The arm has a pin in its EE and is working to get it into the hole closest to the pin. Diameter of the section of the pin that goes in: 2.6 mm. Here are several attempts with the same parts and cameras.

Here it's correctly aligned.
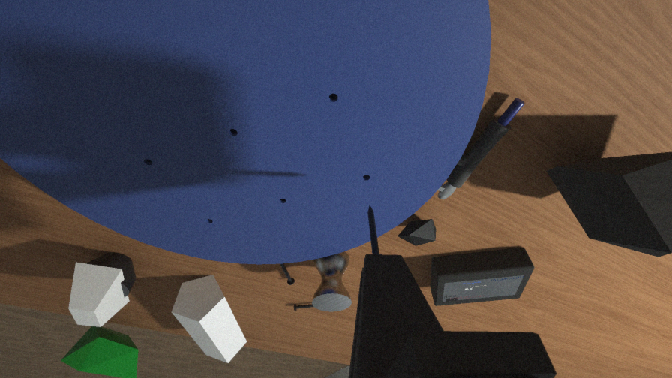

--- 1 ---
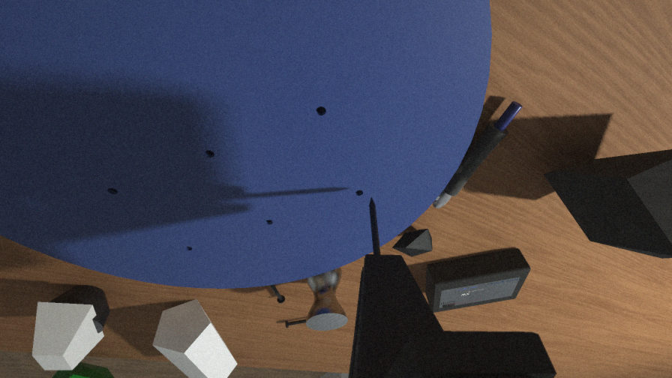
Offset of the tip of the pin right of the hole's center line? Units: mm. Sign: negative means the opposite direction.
4.5

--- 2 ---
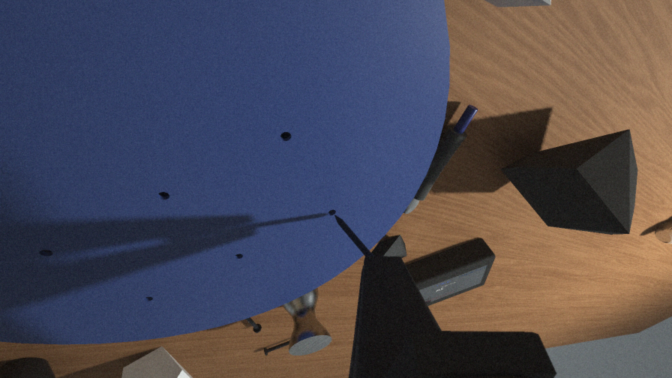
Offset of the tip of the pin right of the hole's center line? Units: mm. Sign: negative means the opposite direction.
0.7

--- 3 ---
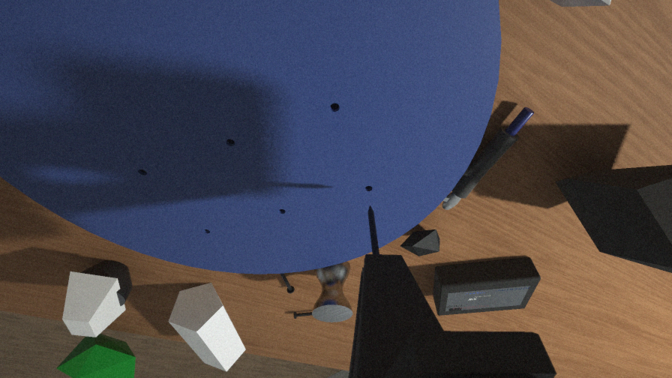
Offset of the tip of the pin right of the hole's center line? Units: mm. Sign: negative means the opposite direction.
-0.3
